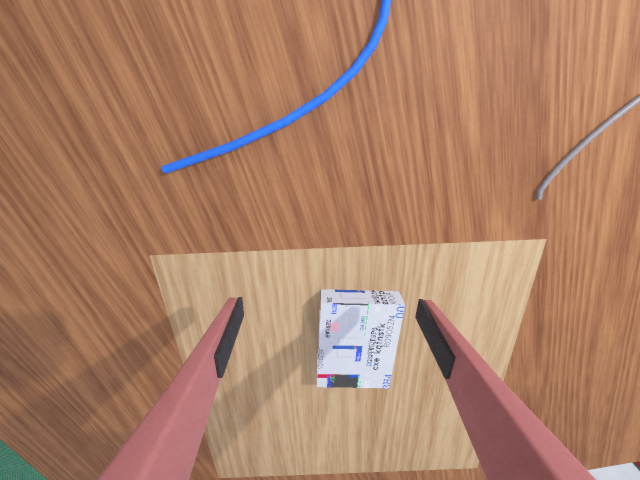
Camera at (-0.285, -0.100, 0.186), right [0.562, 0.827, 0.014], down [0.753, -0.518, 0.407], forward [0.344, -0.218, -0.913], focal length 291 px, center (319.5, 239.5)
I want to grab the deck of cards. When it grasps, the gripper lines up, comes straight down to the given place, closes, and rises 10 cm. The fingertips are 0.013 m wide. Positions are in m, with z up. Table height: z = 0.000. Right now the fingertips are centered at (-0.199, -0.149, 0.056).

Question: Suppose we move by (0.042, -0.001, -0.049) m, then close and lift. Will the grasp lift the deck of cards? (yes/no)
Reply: yes
